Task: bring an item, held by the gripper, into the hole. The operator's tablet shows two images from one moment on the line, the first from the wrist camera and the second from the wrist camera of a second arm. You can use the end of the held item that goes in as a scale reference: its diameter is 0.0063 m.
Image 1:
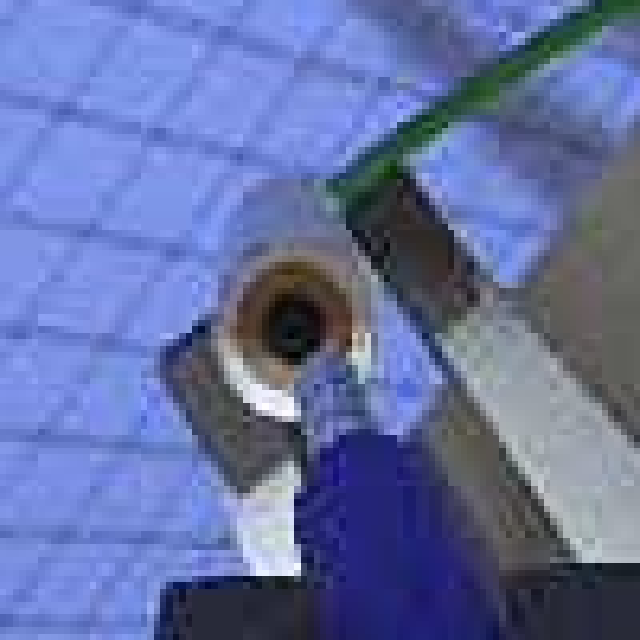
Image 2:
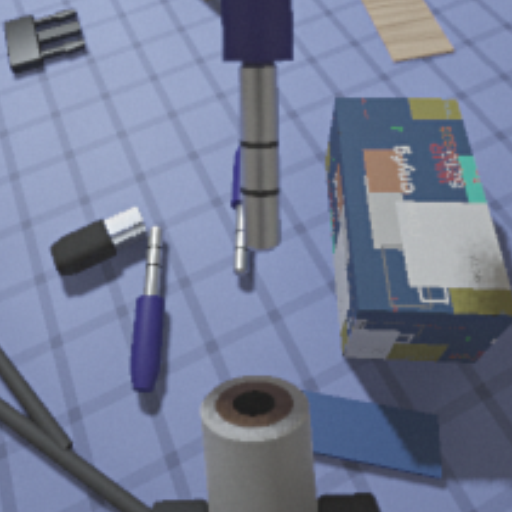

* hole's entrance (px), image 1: (294, 328)
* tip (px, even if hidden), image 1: (327, 388)
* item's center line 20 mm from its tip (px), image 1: (353, 468)
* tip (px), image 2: (261, 247)
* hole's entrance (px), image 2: (254, 403)
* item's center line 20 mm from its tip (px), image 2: (259, 123)
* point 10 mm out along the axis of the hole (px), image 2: (249, 341)
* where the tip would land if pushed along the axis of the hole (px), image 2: (274, 403)
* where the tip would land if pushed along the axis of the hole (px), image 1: (319, 309)
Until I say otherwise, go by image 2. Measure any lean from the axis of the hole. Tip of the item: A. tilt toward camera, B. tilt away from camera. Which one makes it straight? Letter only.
A
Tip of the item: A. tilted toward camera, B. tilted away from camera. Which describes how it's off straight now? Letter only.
B
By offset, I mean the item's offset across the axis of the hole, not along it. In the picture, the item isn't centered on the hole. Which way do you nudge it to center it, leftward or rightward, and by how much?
Leftward, 3.3 mm
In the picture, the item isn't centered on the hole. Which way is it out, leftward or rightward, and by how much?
Rightward, 3.3 mm
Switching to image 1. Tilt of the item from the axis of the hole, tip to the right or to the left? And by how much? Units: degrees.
left, 4°
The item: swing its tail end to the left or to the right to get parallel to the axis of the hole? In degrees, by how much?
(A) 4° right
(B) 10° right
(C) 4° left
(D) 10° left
C
